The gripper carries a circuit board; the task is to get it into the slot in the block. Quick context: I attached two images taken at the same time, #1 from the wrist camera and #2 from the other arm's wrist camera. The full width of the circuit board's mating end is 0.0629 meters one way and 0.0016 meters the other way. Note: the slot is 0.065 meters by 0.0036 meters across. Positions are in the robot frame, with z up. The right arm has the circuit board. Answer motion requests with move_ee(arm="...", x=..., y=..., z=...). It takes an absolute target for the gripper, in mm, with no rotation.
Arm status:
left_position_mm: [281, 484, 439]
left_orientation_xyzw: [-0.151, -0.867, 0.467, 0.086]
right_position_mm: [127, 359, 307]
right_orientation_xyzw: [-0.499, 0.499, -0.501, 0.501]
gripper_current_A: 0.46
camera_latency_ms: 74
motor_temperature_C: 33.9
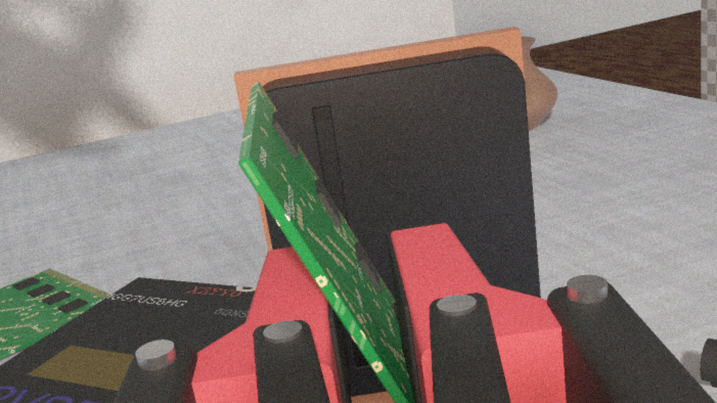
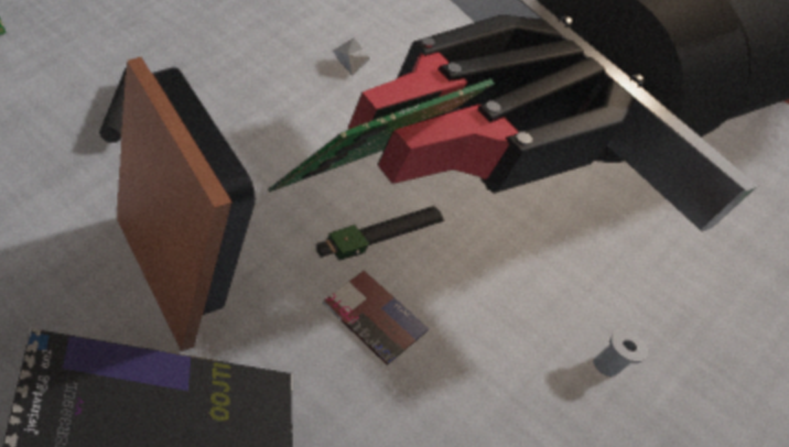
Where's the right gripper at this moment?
[127, 359, 307]
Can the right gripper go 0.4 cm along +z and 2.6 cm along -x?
move_ee(arm="right", x=101, y=359, z=311)
